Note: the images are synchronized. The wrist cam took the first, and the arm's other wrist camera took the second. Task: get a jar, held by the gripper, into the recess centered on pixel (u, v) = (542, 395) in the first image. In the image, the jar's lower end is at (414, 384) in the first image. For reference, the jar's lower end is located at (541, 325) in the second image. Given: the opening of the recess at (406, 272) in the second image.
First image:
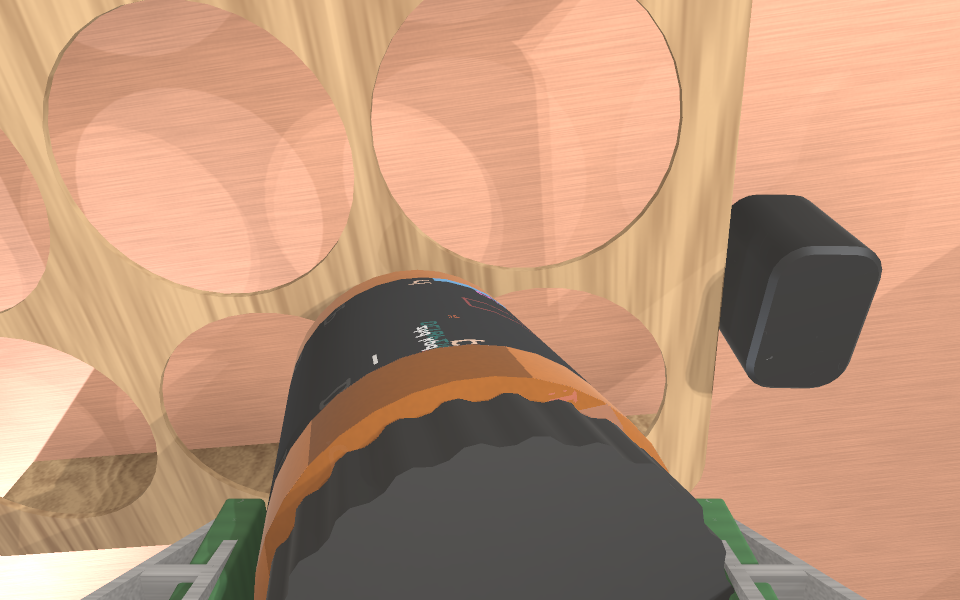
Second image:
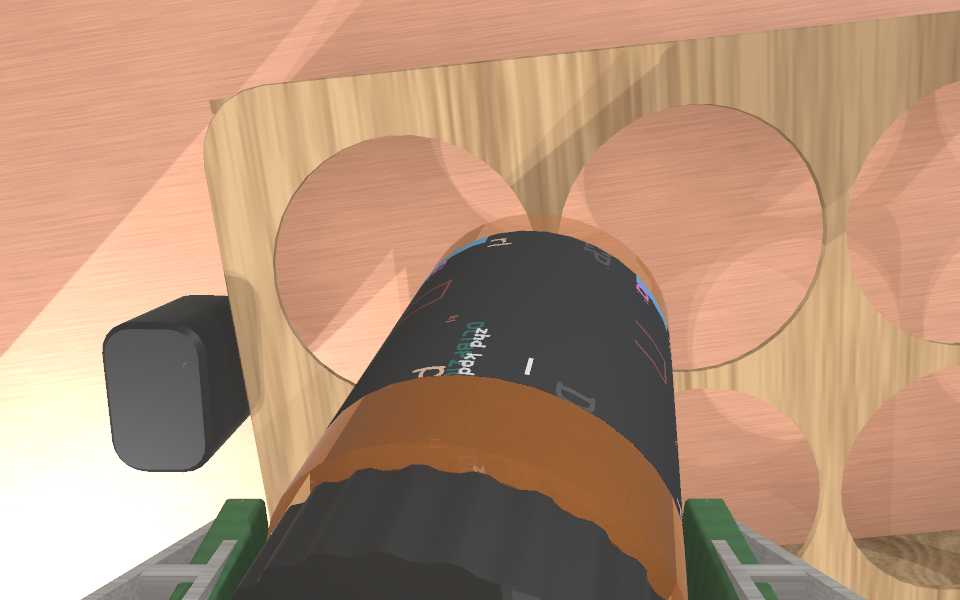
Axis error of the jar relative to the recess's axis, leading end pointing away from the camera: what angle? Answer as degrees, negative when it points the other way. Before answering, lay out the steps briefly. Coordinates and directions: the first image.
If it were straight, the jar would be seen about 38° from end-on
It's seen about 21° from end-on
Its rear end leans 38 - 21 = 17° towards the camera, so its leading end points away from the camera
Answer: 17

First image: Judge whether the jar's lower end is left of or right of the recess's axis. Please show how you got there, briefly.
Leading end at (414, 384), recess at (542, 395)
Gap along the axis ≈ 9.5 mm
Pushed straight in, it lands at (417, 361)
Its miss has a component of 125.0 px left
Scale that way ≈ 3.85 px/mm
Offset = 125.0 / 3.85 = 32.5 mm
Answer: left

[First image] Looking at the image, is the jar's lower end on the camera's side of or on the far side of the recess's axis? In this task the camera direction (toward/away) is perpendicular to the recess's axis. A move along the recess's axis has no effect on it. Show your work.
Leading end at (414, 384), recess at (542, 395)
Gap along the axis ≈ 9.5 mm
Pushed straight in, it lands at (417, 361)
Its miss has a component of 34.9 px towards the camera
Scale that way ≈ 3.11 px/mm
Offset = 34.9 / 3.11 = 11.2 mm
Answer: camera's side

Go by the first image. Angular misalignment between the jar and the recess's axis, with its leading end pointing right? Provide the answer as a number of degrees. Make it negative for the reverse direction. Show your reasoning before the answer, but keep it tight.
Leading end at (414, 384)
50 mm back along its center line: (450, 487)
If it were straight, that would be at (388, 559)
The difference has a component of 64.7 px right
At about 5.87 px/mm, that's 64.7 / 5.87 = 11.0 mm
Its rear end leans asin(11.0 / 50) = 13° that way, so its leading end points left
Answer: -13
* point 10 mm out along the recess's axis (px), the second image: (401, 279)
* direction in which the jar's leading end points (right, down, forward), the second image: [0.22, -0.47, 0.86]
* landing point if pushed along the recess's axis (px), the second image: (538, 316)

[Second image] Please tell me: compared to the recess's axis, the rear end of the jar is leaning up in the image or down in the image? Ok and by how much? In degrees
down, 16°

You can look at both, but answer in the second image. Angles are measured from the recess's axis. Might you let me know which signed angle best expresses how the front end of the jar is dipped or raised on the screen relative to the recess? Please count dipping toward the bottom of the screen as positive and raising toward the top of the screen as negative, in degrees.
-16°
